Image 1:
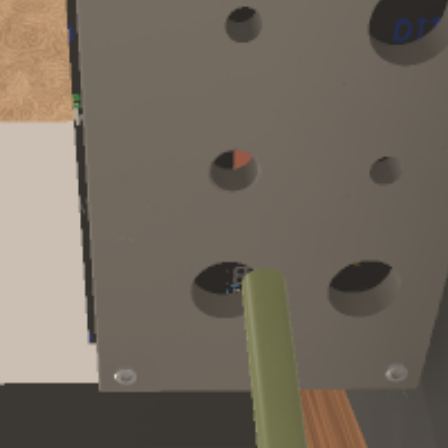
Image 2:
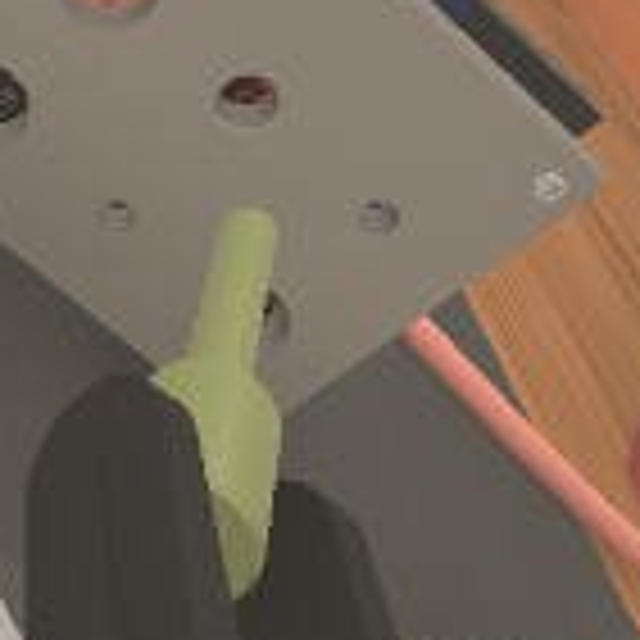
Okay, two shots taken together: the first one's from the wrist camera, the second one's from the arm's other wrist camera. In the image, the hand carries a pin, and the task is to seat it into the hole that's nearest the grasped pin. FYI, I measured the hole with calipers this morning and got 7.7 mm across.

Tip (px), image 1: (263, 282)
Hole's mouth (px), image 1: (234, 172)
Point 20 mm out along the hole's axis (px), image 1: (244, 245)
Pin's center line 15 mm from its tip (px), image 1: (273, 369)
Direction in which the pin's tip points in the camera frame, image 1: [-0.02, -0.82, 0.58]
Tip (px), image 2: (249, 233)
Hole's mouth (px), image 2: (247, 104)
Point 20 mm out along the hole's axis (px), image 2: (256, 182)
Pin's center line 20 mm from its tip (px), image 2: (230, 317)
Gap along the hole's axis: 28.9 mm
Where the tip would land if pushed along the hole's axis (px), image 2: (237, 113)
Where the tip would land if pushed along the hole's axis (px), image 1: (246, 172)
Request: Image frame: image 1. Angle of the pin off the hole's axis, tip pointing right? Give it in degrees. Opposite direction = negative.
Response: +2
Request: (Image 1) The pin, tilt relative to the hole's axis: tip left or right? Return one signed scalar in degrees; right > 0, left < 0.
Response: +2
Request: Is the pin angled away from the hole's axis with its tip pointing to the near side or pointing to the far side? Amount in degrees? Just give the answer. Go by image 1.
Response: Near side, 11°
